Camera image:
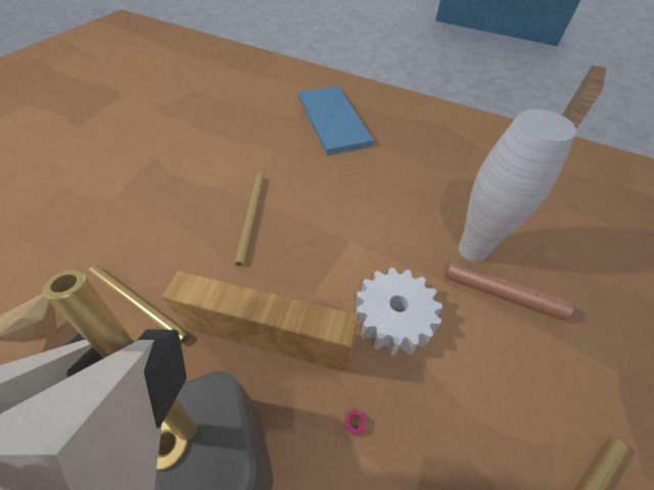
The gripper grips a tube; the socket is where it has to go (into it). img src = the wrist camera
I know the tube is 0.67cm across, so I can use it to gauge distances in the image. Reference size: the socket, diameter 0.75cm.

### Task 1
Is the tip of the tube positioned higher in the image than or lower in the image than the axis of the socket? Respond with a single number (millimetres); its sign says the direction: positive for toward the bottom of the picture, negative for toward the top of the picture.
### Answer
-6.3
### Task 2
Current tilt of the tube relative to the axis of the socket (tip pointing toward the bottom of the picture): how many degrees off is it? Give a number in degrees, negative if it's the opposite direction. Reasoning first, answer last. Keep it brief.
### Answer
Tip at (187, 430)
50 mm back along its center line: (138, 371)
If it were straight, that would be at (120, 396)
The difference has a component of 30.2 px toward the top of the picture
At about 4.68 px/mm, that's 30.2 / 4.68 = 6.5 mm
Its back end leans asin(6.5 / 50) = 7° that way, so its tip points toward the bottom of the picture
Answer: 7
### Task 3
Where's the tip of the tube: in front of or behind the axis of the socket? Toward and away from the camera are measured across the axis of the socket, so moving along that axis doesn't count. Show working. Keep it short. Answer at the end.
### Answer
Tip at (187, 430), socket at (164, 443)
Gap along the axis ≈ 1.8 mm
Pushed straight in, it lands at (188, 430)
Its miss has a component of 16.3 px toward the viewer
Scale that way ≈ 2.55 px/mm
Offset = 16.3 / 2.55 = 6.4 mm
Answer: In front
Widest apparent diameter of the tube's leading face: 22 px
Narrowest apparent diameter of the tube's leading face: 17 px
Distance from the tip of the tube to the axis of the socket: 9.0 mm
